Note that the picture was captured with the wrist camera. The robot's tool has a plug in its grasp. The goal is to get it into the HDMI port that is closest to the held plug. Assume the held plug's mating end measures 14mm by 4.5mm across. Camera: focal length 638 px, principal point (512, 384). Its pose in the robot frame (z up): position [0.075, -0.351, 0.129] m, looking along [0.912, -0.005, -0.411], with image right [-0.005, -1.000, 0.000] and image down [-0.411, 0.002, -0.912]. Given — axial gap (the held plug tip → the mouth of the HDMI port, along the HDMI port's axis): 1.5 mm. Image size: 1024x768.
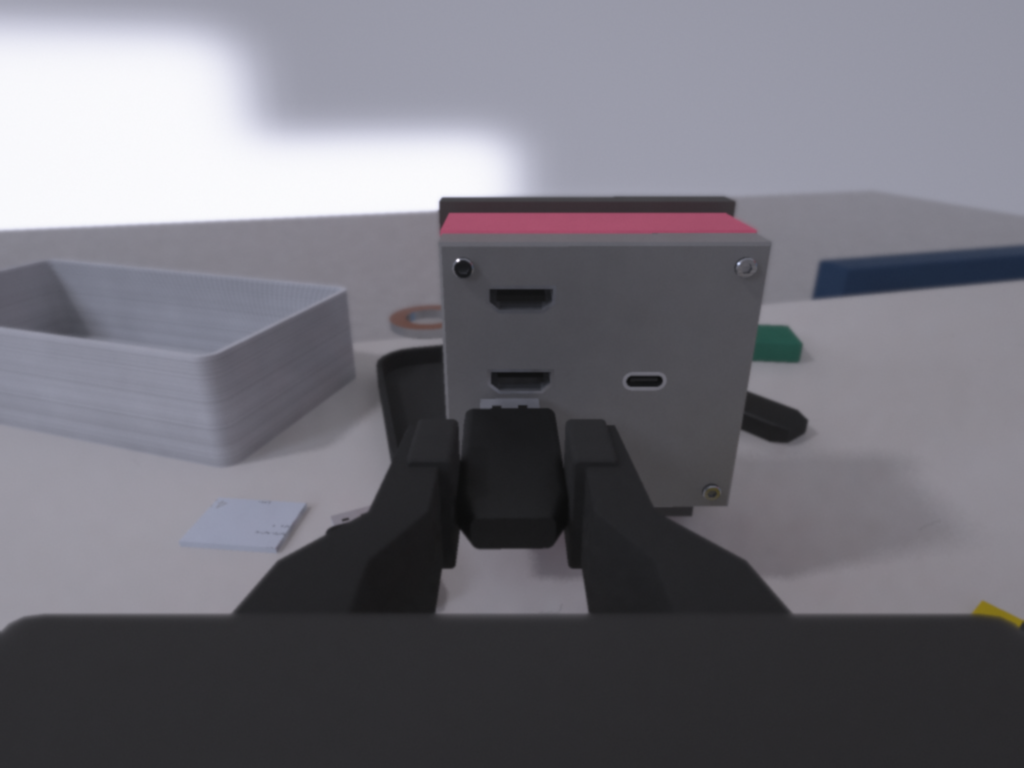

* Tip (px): (509, 406)
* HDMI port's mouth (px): (520, 381)
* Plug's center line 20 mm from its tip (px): (510, 451)
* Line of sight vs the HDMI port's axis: 24°
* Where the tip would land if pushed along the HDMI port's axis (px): (509, 403)
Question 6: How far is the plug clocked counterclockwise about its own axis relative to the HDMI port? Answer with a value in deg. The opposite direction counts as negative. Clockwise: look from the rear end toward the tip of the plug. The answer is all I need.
0
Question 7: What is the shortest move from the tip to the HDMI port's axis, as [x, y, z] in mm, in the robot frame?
[0.0, -2.7, 6.0]
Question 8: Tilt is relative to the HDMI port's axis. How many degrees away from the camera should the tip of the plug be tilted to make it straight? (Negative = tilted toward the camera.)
3°
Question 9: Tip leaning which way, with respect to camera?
Toward the camera.
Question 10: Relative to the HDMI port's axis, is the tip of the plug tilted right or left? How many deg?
1° left
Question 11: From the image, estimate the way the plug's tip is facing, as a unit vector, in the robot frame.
[1.00, 0.01, 0.05]
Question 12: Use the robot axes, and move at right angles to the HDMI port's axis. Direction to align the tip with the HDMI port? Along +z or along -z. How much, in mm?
6.0 mm +z
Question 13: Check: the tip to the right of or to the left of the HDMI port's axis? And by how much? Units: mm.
2.8 mm left
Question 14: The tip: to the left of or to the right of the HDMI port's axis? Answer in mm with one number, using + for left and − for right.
2.8
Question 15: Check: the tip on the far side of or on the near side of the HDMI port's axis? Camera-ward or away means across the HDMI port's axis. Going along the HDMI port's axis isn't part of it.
Far side
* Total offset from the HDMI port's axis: 6.5 mm
